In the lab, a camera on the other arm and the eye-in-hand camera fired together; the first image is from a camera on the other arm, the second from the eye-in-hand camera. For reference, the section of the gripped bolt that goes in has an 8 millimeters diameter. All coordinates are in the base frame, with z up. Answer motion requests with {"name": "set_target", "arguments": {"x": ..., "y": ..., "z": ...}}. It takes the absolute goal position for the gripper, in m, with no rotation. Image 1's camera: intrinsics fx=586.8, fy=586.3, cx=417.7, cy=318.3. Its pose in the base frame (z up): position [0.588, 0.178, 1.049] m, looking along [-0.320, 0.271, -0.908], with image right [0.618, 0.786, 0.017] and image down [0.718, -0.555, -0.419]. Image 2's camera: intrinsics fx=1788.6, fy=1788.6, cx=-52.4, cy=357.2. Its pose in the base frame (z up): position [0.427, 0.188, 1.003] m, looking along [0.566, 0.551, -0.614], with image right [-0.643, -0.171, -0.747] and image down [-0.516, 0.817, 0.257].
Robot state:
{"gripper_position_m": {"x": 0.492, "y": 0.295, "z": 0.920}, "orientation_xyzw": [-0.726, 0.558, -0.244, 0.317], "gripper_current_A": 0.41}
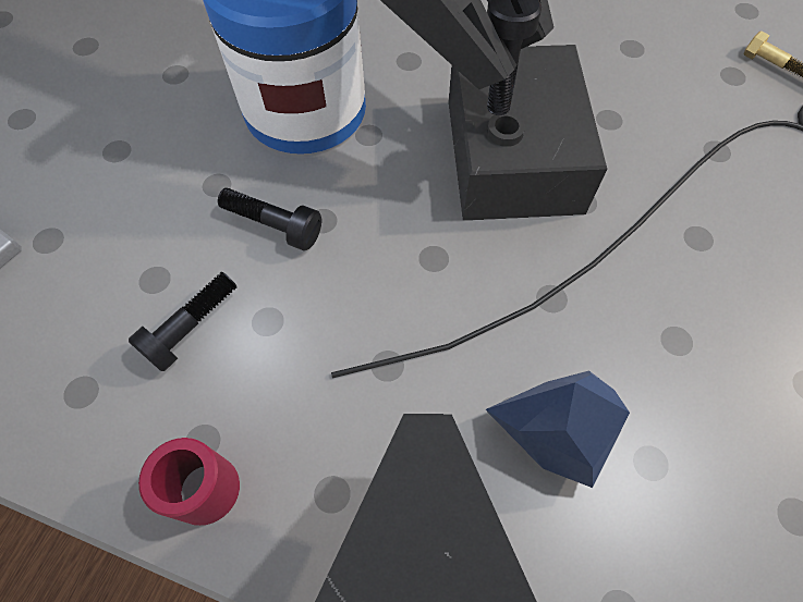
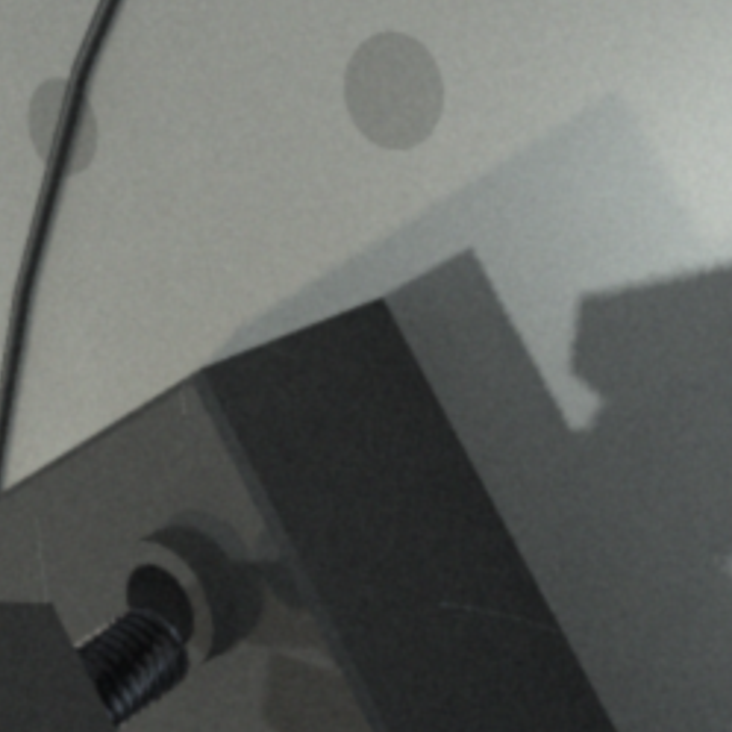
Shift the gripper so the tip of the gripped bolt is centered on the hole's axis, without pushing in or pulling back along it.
{"name": "set_target", "arguments": {"x": 0.496, "y": 0.296, "z": 0.920}}
